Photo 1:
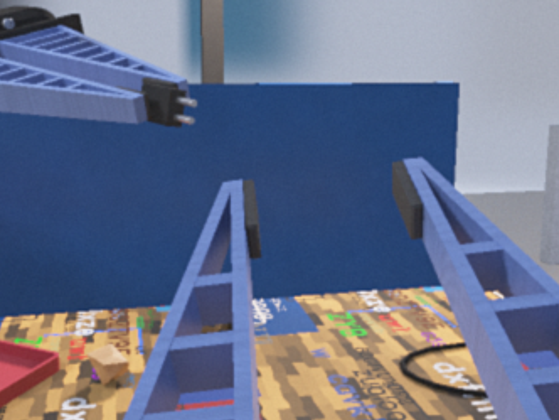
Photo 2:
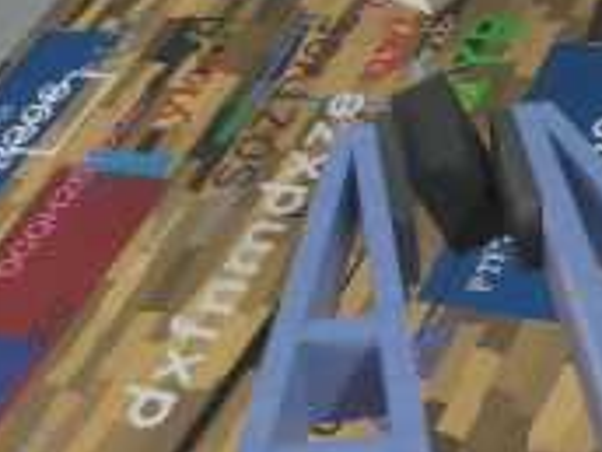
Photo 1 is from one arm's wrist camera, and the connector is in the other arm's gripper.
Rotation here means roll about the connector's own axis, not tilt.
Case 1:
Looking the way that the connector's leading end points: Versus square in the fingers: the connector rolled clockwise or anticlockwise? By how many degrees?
Anticlockwise, 22°
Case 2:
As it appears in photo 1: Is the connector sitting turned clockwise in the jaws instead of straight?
Yes
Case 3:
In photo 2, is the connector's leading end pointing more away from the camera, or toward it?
Away
